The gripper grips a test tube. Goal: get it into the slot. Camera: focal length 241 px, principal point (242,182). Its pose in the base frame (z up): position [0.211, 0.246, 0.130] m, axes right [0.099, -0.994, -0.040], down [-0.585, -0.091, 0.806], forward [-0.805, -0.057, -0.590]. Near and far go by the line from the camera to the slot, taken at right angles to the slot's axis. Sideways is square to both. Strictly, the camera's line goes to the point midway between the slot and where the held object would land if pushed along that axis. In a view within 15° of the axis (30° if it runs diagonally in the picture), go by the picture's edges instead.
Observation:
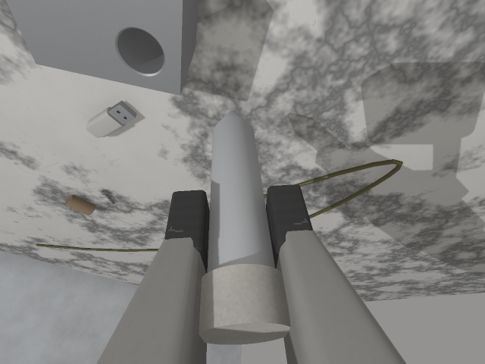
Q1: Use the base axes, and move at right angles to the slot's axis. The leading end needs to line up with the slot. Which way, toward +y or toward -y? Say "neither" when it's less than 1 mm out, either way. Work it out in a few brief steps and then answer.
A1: Move to the right ≈ -39.3 mm, along [-0.31, -0.95, 0.00]
Move further from the camera ≈ -5.6 mm, along [-0.95, 0.31, 0.00]
y: -39.3 × -0.95 + -5.6 × 0.31 = 35.6 mm
Final answer: +y

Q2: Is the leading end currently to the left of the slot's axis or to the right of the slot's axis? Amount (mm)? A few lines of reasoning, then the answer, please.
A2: Leading end at (232,114), slot at (140,53)
Gap along the axis ≈ 7.0 mm
Pushed straight in, it lands at (233,104)
Its miss has a component of 103.1 px to the right
Scale that way ≈ 2.62 px/mm
Offset = 103.1 / 2.62 = 39.4 mm
Final answer: Right, 39.4 mm

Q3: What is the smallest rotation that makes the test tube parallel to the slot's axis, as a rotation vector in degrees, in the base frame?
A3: [-5, -7, 0]

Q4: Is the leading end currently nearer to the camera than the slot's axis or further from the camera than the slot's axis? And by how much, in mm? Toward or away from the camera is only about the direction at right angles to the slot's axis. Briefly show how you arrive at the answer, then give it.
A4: Leading end at (232,114), slot at (140,53)
Gap along the axis ≈ 7.0 mm
Pushed straight in, it lands at (233,104)
Its miss has a component of 12.3 px further from the camera
Scale that way ≈ 2.17 px/mm
Offset = 12.3 / 2.17 = 5.7 mm
Final answer: Further, 5.7 mm

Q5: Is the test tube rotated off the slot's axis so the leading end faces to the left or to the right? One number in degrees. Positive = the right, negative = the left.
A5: -2

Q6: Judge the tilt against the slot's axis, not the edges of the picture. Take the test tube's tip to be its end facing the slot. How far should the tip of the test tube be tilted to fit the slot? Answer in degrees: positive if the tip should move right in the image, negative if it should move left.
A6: +2°

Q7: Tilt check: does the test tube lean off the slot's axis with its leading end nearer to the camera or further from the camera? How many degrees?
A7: Further, 8°

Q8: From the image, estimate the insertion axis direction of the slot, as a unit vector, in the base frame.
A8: [0.00, 0.00, -1.00]

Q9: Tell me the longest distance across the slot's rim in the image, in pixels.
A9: 54 px

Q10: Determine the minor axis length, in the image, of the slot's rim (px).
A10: 38 px

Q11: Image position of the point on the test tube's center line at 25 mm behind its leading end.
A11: (234,153)

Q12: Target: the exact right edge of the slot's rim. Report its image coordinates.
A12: (163,63)

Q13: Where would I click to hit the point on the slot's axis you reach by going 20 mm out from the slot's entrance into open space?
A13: (122,84)

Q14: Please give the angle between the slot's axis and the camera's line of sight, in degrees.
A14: 34°

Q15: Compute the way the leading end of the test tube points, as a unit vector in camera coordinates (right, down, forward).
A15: [-0.06, -0.73, 0.68]
